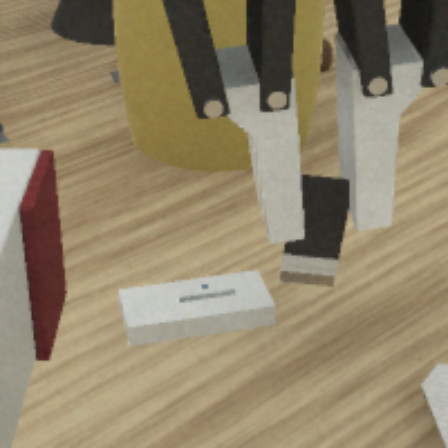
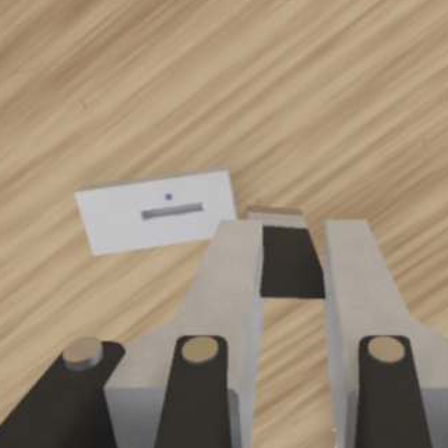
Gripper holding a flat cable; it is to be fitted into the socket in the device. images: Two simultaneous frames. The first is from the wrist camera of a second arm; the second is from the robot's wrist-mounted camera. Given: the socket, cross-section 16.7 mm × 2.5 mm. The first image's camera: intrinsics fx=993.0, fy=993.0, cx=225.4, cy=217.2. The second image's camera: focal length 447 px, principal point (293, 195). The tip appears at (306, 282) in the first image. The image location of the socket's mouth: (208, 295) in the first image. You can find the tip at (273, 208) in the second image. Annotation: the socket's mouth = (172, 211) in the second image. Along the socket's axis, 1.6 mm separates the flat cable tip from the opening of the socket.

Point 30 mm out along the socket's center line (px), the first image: (205, 202)
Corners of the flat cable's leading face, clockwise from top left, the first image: (279, 278), (333, 284), (333, 286), (279, 281)
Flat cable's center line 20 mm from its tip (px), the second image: (284, 250)
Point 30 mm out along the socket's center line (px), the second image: (148, 261)
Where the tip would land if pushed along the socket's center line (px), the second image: (273, 206)
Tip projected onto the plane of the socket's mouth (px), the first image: (306, 287)
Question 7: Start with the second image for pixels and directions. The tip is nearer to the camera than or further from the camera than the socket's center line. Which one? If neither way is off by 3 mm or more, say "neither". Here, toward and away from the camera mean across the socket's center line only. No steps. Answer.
Nearer
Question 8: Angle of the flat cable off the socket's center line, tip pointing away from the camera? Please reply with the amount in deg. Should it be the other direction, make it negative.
-8
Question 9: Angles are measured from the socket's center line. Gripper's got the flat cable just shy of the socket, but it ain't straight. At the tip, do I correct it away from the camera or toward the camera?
Away
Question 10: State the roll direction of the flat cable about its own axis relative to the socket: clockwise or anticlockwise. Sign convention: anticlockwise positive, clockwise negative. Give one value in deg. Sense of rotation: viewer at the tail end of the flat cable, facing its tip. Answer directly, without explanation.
-16
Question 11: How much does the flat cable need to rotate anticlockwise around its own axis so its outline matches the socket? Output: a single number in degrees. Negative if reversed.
16
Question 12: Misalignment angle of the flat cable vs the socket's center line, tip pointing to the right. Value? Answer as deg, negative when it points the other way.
-6
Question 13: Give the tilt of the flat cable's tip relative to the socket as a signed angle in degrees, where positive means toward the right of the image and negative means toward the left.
-6°
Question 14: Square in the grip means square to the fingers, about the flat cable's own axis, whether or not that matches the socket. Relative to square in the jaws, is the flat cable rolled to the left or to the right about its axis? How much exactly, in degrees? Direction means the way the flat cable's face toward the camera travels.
10° right
